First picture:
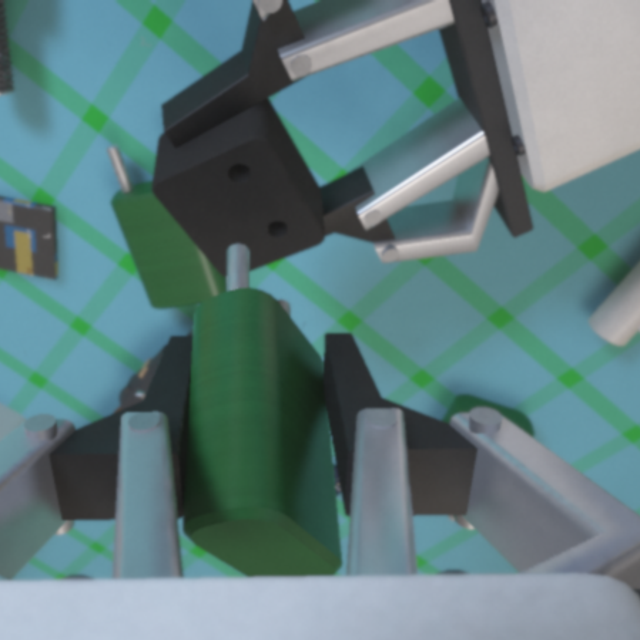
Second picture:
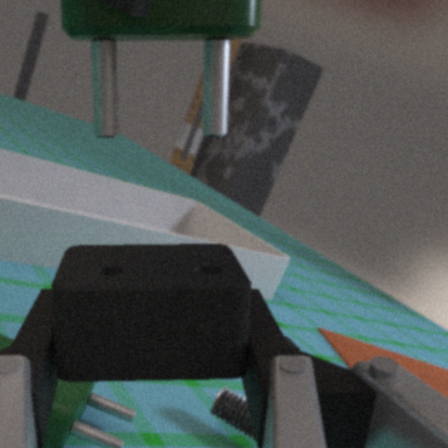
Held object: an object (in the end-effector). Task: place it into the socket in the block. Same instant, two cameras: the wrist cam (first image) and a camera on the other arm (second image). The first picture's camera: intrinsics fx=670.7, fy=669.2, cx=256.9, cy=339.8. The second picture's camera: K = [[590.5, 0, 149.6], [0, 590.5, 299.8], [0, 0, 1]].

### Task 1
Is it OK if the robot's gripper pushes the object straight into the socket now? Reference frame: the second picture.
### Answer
Yes. It's lined up and straight, so slide it straight in.
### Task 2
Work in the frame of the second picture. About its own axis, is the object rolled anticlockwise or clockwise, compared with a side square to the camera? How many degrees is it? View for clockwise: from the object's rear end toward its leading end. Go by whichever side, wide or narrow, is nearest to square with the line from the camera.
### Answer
Anticlockwise, 3 degrees
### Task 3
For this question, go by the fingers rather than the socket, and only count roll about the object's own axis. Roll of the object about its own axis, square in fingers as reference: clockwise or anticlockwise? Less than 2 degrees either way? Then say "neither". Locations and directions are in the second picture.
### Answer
Anticlockwise
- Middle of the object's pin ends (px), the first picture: (260, 278)
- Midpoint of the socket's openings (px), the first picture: (259, 202)
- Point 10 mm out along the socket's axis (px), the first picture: (259, 231)
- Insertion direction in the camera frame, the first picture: [-0.01, -0.78, 0.62]
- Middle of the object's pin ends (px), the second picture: (160, 136)
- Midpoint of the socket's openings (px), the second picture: (159, 270)
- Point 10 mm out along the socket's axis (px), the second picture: (159, 219)
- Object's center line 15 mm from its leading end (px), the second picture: (160, 44)
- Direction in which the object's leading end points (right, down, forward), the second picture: [0.01, 0.94, 0.35]
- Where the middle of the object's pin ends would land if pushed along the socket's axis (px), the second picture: (160, 270)
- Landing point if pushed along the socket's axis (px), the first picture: (258, 201)
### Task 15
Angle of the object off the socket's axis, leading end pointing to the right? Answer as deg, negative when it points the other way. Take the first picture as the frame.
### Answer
0
